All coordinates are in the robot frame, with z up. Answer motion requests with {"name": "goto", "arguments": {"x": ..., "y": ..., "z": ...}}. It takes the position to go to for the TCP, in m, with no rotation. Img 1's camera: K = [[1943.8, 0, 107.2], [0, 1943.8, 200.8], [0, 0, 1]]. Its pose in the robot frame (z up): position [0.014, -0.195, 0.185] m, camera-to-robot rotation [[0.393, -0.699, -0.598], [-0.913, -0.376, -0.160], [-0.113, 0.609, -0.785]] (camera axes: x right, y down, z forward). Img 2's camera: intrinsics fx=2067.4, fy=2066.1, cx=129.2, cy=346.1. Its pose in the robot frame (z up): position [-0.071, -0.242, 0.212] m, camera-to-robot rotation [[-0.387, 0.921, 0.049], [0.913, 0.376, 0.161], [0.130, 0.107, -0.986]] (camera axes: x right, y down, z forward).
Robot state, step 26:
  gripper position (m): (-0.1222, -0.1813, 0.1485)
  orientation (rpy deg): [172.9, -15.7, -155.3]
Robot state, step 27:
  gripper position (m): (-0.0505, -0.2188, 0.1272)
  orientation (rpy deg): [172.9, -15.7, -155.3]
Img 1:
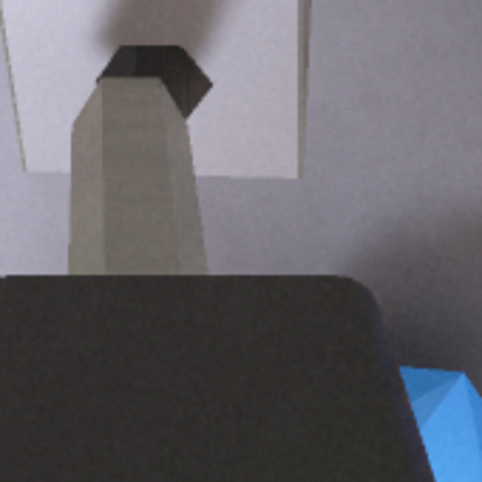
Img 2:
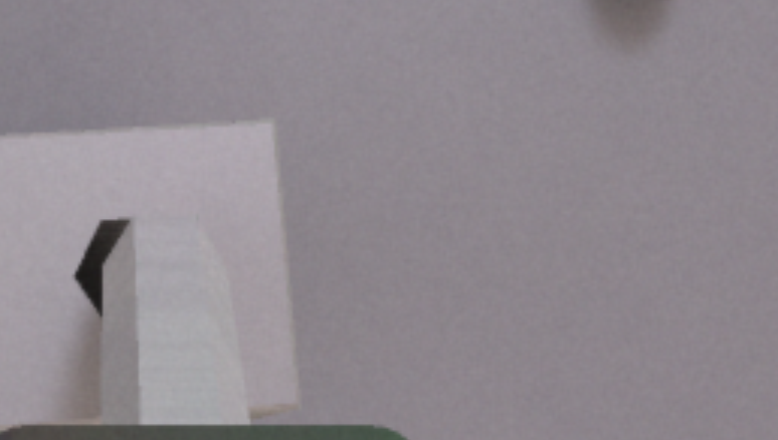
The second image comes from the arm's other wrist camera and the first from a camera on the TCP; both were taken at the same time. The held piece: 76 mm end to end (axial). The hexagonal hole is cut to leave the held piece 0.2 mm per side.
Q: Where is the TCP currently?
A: (-0.0505, -0.2188, 0.1272)
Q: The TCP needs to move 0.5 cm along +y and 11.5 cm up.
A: {"name": "goto", "arguments": {"x": -0.0505, "y": -0.2138, "z": 0.2422}}
